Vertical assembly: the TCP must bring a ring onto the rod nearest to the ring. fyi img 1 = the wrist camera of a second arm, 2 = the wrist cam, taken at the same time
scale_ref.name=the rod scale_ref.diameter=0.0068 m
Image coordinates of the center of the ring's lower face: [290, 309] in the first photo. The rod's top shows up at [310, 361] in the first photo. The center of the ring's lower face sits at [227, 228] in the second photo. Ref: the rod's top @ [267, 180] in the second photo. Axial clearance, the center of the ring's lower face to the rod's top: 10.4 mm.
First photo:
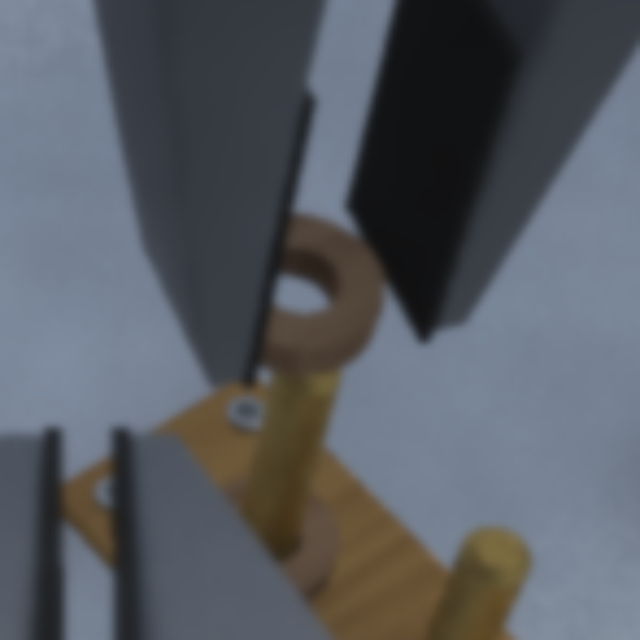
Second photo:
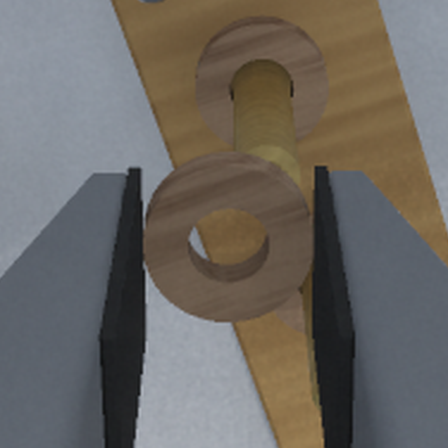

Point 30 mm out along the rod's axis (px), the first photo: [364, 142]
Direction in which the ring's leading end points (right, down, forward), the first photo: [-0.11, 0.53, 0.84]
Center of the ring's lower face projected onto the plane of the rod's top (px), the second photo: [227, 189]
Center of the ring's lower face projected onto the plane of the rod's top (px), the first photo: [274, 378]

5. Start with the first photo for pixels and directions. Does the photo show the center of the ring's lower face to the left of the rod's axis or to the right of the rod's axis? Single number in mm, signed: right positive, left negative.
-2.9

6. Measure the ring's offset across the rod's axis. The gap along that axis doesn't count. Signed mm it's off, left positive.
2.9 mm

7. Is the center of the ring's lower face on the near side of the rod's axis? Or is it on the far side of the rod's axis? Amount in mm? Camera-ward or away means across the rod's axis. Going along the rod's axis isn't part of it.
Near side, 3.0 mm

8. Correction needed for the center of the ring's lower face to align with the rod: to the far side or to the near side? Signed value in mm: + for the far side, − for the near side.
3.0
